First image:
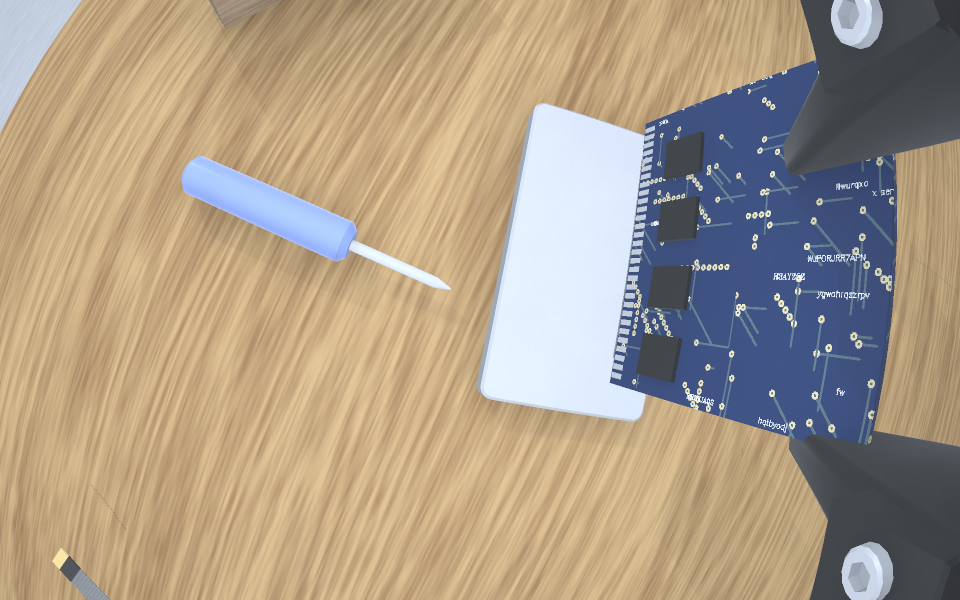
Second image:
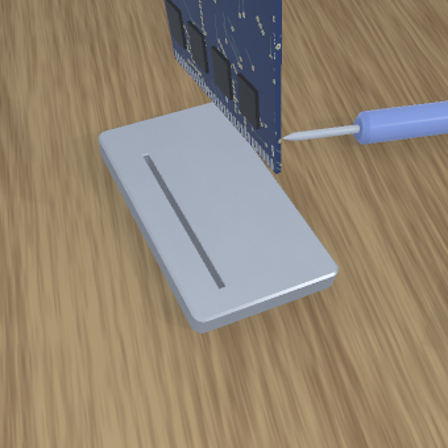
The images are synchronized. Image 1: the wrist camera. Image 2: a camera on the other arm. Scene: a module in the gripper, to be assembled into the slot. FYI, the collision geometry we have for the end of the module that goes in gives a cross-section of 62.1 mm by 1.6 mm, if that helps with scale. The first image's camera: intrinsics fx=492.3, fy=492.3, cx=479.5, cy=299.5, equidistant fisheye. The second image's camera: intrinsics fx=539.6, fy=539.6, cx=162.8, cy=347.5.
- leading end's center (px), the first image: [633, 248]
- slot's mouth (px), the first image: [633, 254]
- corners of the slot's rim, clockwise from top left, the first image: [642, 160], [647, 162], [620, 356], [613, 355]
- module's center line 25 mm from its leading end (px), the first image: [713, 242]
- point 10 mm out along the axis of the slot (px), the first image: [649, 249]
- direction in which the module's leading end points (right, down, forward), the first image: [-0.35, -0.04, 0.94]
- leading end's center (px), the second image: [223, 110]
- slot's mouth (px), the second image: [181, 215]
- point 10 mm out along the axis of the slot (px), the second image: [182, 193]
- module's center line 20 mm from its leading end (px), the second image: [216, 46]
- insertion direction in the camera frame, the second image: [-0.02, 0.48, 0.88]
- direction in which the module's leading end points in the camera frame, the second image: [0.19, 0.45, 0.87]
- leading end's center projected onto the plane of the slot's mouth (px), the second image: [212, 188]
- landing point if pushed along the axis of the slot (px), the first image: [584, 266]
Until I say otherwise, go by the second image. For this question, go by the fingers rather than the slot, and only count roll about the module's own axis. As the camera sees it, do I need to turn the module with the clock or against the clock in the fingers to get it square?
against
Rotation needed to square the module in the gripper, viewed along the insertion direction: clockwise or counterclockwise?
Counterclockwise
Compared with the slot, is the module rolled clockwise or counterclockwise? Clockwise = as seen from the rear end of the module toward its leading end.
counterclockwise
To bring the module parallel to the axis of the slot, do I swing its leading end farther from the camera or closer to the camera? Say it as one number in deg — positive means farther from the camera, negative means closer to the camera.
-3
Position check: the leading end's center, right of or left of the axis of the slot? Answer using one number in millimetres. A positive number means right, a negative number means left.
10
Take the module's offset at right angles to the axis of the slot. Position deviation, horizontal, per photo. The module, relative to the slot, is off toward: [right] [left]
Right
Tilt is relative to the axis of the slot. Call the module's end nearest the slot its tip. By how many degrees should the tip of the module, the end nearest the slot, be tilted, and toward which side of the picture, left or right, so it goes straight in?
12° to the left
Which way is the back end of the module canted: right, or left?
It's canted left.
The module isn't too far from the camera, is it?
Yes, it is.
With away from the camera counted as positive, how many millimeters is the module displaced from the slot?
14 mm
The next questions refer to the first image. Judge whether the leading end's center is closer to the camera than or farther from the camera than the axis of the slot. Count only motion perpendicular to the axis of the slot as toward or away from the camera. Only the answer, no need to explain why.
closer
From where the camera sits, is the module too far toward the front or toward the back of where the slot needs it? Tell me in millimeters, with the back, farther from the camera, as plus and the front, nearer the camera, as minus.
-17 mm
